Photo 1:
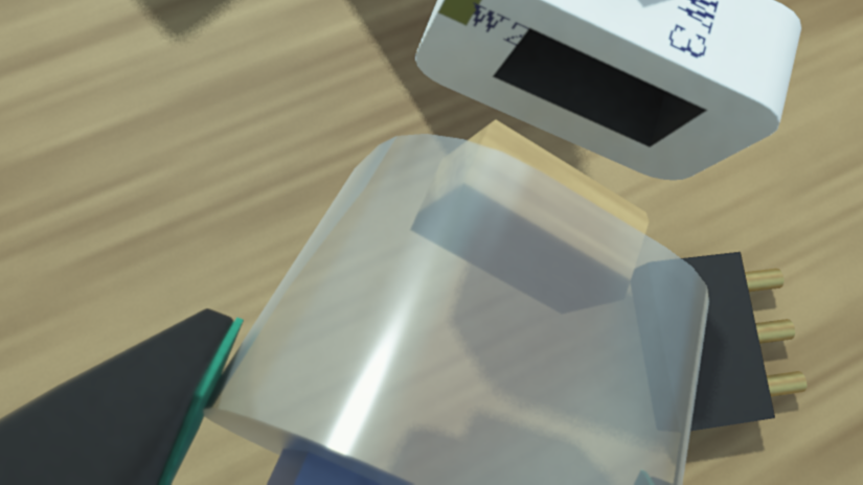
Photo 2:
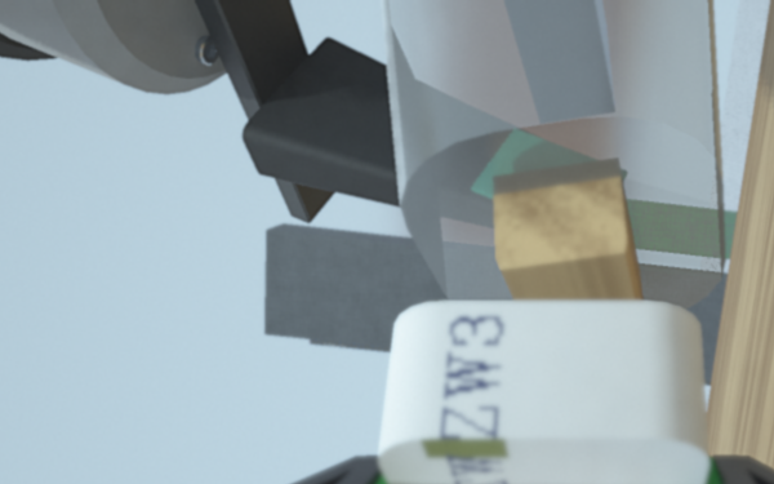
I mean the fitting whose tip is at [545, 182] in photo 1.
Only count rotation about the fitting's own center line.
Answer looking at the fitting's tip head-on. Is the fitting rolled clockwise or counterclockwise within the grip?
Counterclockwise
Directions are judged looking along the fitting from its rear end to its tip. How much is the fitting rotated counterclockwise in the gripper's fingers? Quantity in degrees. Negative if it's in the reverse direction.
-8.3
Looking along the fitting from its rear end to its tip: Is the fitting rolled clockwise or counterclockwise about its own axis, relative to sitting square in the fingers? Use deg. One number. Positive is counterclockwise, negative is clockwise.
-8.3
